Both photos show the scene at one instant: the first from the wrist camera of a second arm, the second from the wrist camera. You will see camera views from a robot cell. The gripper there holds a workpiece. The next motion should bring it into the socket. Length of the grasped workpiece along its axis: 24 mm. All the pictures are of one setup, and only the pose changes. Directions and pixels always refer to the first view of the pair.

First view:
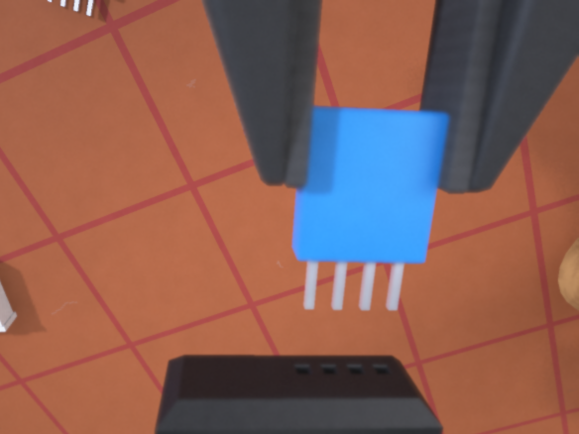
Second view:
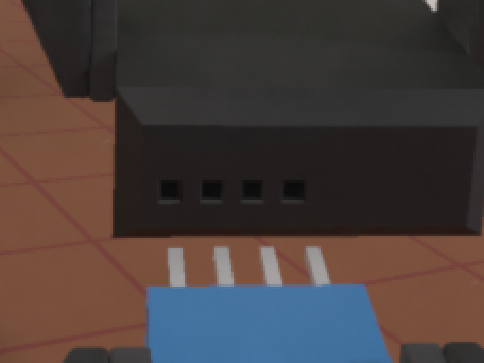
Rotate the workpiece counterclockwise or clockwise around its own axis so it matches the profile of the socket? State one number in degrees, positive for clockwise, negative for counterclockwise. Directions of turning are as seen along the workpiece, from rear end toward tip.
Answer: 0.0
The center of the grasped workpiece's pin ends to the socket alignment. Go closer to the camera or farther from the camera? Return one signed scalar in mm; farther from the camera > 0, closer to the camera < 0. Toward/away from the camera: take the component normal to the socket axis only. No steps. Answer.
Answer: 0.0
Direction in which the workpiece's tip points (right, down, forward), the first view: [-0.05, 0.95, 0.30]

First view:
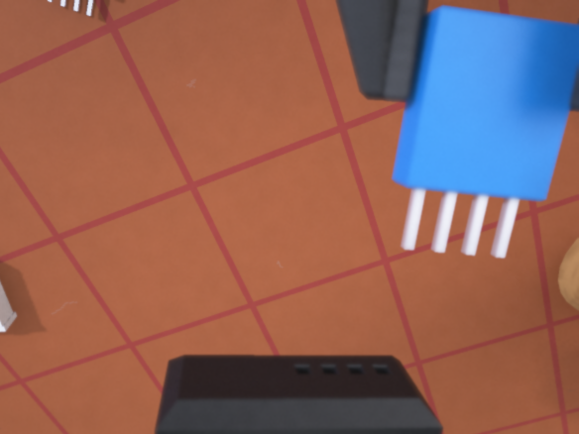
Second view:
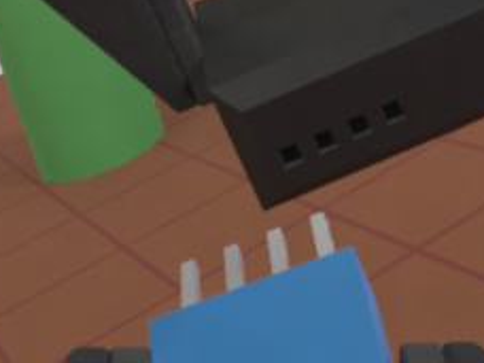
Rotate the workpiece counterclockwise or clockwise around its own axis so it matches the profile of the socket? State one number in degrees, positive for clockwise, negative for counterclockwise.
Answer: -0.7
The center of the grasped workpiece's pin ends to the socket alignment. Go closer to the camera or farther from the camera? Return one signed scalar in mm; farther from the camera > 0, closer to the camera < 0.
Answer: 0.6
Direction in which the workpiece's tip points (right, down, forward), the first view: [-0.11, 0.96, 0.25]

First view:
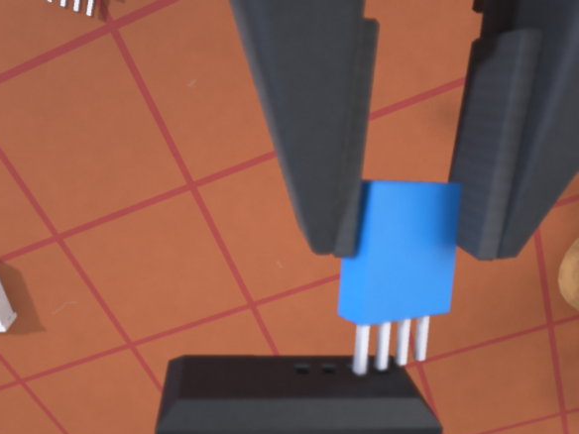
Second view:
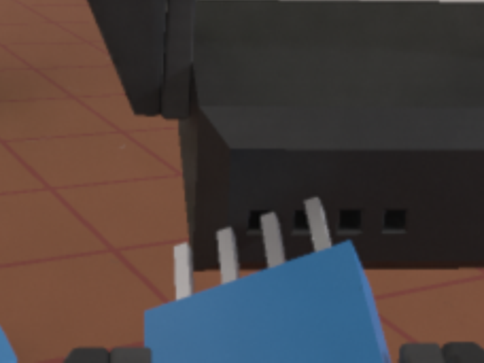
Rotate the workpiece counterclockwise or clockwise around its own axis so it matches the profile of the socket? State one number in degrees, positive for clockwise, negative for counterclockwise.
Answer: 24.0
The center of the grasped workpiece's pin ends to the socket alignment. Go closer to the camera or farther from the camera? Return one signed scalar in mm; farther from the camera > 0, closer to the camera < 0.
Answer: -2.2
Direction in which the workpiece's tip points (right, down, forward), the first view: [-0.05, 0.99, 0.15]

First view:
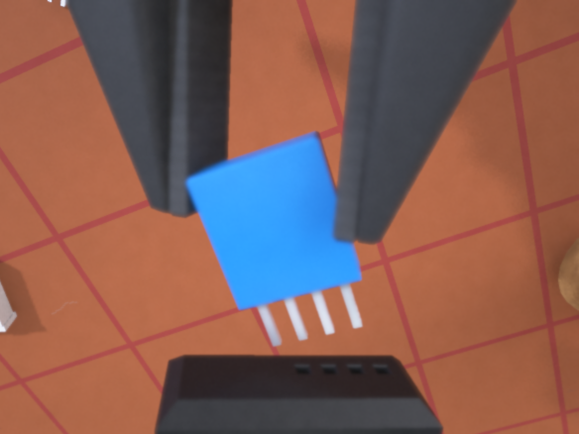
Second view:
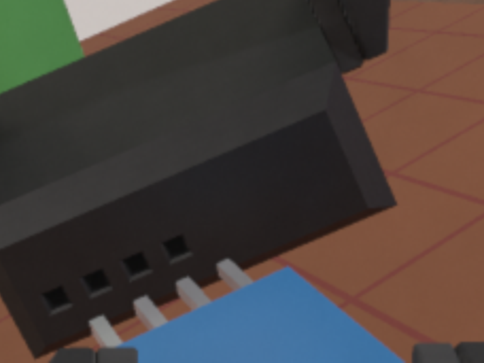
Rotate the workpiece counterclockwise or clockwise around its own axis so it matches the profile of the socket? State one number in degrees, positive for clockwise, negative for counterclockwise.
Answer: -12.8
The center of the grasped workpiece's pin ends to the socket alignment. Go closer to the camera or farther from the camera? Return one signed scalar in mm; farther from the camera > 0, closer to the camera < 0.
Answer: 1.1
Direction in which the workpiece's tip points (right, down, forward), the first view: [0.33, 0.89, 0.31]

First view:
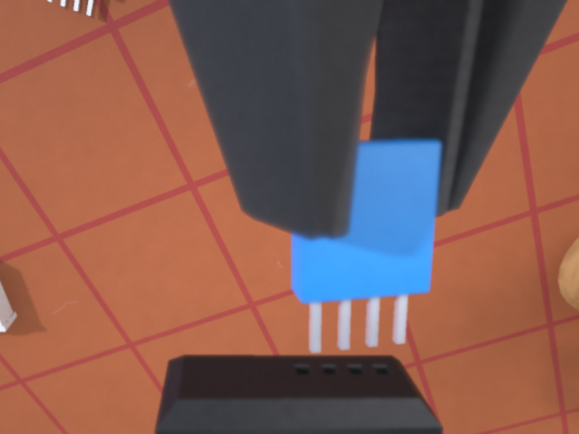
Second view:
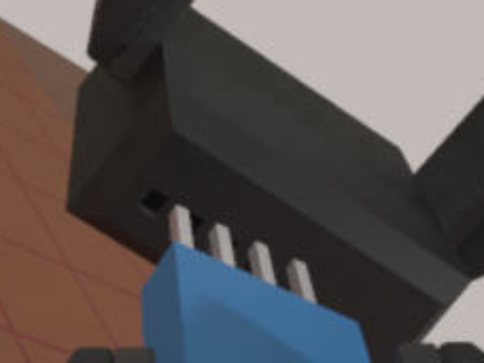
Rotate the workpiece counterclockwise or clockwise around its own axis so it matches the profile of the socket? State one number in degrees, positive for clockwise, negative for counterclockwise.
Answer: 5.9
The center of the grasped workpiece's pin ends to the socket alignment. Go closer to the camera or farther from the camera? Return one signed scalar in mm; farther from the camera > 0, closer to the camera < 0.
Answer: 3.4
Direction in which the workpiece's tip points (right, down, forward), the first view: [0.02, 0.97, 0.25]

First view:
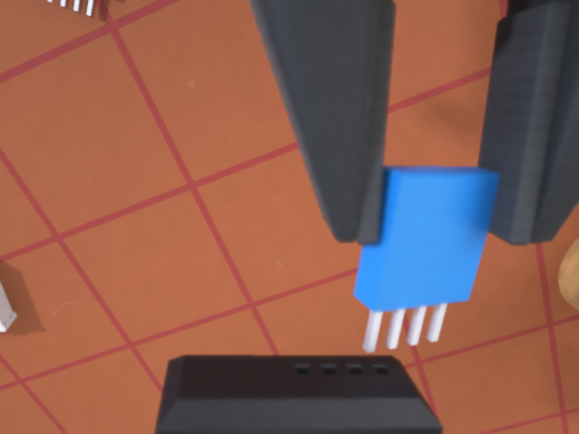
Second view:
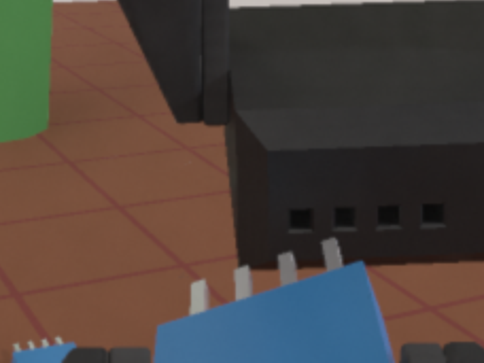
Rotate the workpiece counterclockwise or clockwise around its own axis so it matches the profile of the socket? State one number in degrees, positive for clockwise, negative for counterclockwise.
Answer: 17.9
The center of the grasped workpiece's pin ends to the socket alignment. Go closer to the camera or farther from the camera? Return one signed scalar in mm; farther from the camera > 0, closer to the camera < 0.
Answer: -5.1
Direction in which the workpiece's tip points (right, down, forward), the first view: [-0.10, 0.93, 0.35]
